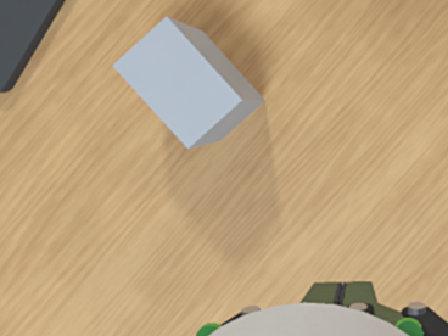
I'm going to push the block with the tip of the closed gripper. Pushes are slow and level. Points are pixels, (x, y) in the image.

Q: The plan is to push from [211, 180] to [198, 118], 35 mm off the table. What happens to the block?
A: It slides along with almost no turn.
